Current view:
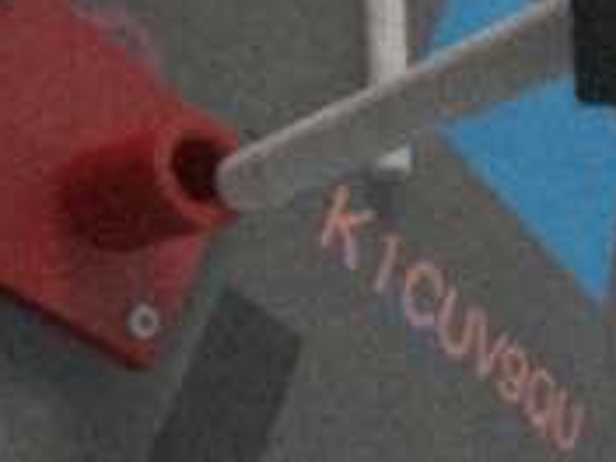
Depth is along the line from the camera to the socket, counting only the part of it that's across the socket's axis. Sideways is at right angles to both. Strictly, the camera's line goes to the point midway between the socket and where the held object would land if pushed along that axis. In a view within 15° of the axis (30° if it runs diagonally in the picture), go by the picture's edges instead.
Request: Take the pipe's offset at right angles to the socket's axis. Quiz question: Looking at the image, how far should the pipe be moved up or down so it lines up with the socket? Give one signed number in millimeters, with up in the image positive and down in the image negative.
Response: +3.5 mm
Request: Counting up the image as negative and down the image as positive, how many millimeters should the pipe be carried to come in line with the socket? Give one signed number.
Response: -3.5 mm
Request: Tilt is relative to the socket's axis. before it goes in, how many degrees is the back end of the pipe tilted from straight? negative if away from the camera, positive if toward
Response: +5°
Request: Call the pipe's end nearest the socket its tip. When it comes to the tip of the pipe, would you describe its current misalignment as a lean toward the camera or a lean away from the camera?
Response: Away
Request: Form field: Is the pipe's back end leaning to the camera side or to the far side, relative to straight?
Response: The back end leans 5° to the camera side.
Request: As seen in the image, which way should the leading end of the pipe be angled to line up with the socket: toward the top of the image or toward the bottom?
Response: top
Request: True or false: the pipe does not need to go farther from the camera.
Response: True
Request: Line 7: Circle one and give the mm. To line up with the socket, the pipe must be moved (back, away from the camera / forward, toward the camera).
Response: Forward, toward the camera, 4.2 mm
